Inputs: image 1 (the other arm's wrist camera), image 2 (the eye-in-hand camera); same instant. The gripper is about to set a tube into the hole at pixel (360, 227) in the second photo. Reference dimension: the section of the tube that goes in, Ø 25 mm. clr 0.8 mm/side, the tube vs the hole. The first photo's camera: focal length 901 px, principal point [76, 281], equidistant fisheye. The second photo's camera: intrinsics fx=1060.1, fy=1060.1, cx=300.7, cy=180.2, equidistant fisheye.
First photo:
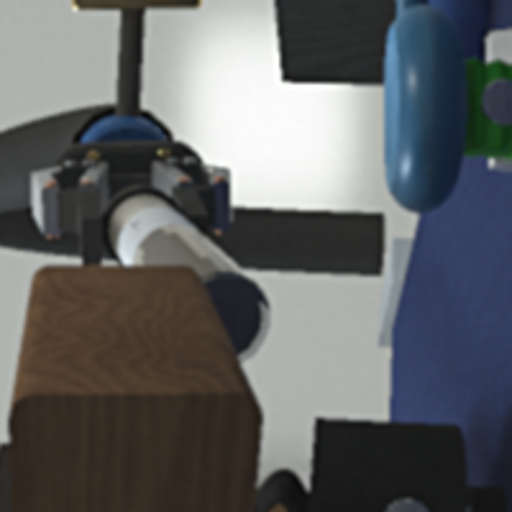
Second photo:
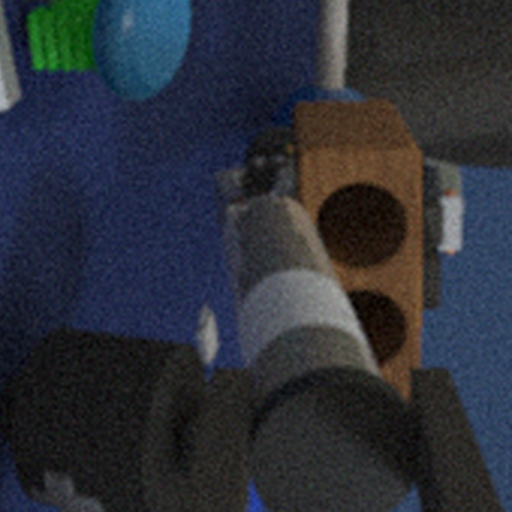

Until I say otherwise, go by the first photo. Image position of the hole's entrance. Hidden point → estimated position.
[115, 367]

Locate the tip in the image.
[222, 322]

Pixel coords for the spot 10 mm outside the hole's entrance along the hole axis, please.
[113, 351]

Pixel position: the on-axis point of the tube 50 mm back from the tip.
[179, 271]

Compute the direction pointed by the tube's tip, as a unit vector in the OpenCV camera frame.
[0.10, 0.26, -0.96]

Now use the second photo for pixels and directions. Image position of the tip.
[268, 237]

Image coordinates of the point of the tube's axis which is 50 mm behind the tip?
[290, 309]

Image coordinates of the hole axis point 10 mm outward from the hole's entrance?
[363, 237]

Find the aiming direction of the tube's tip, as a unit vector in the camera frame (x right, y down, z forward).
[-0.13, -0.28, 0.95]

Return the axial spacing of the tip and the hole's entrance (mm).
19 mm

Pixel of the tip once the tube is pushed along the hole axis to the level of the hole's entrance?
[268, 216]

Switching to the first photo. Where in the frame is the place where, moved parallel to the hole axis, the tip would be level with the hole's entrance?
[235, 350]

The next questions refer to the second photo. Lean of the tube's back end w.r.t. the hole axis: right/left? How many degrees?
right, 6 deg

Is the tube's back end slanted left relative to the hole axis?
no

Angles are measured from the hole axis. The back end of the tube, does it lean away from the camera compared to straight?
Yes

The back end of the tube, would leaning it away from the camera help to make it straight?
No

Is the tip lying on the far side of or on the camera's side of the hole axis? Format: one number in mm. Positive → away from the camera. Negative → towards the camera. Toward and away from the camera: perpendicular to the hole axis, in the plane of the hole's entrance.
-7

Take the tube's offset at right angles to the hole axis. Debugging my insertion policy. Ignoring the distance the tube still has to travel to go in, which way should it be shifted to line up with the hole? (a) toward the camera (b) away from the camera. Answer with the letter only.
b
